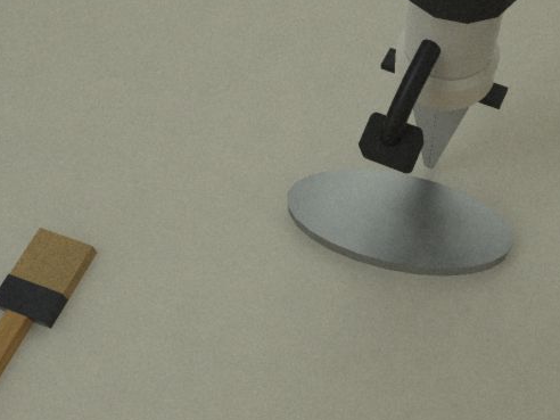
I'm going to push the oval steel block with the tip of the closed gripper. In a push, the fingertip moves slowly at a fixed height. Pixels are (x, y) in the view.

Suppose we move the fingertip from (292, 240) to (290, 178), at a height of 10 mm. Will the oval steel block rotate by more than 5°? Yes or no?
Yes
